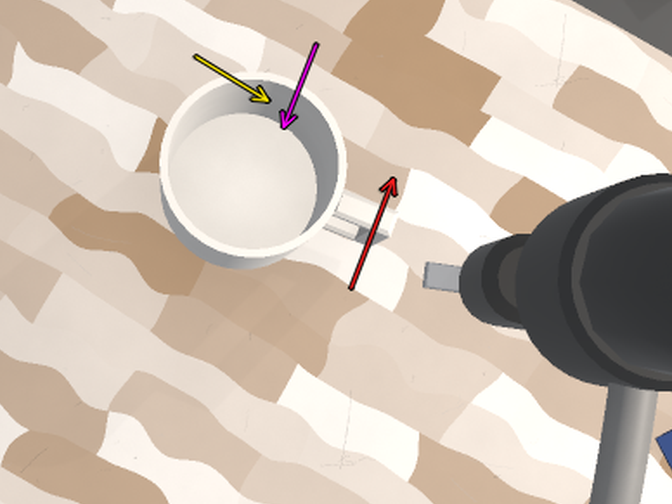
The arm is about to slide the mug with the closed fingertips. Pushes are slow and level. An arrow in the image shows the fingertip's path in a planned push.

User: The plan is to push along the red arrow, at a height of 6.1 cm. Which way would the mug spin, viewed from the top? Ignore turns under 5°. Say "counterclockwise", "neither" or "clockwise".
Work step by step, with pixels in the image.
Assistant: The push goes from (351, 288) to (393, 179).
In the image, it goes mostly up.
The center of mass is at (258, 183). Projected to the push's height, it's at (260, 178).
The push's line passes right of the center of mass.
Pushing up, right of the center of mass, turns it counterclockwise.
Answer: counterclockwise
